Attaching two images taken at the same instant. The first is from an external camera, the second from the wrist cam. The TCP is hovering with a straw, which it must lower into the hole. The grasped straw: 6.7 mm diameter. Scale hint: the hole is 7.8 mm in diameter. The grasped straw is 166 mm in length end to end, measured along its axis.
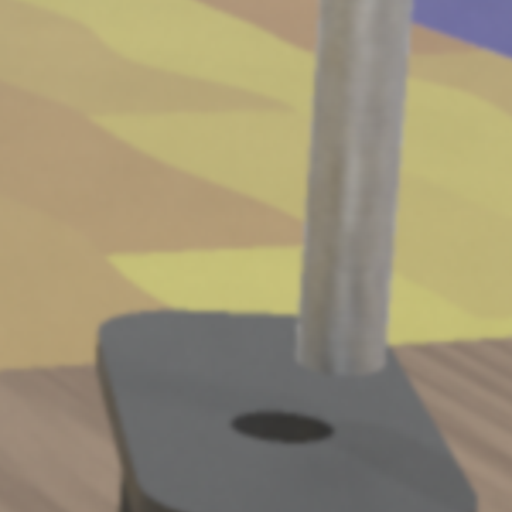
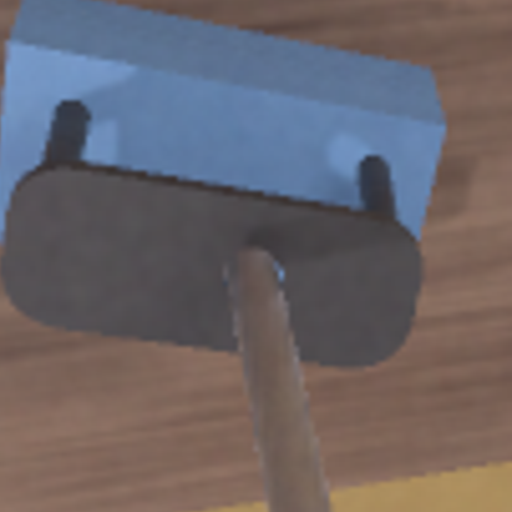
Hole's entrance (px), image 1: (282, 427)
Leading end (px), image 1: (340, 358)
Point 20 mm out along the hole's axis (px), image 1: (303, 165)
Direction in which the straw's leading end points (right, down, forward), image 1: [-0.06, 0.95, 0.30]
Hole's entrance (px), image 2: (255, 280)
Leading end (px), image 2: (251, 269)
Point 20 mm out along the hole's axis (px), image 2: (256, 353)
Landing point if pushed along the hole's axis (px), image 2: (251, 252)
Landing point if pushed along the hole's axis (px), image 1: (335, 424)
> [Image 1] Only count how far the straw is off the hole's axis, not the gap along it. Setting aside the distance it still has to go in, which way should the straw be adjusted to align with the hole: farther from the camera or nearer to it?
Nearer
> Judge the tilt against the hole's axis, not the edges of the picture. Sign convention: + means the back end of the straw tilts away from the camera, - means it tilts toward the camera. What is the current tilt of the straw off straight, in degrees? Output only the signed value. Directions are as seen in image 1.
-6
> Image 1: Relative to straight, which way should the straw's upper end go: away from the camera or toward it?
Its upper end should go away from the camera.
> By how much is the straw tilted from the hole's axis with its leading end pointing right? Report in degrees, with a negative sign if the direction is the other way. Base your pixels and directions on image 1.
1
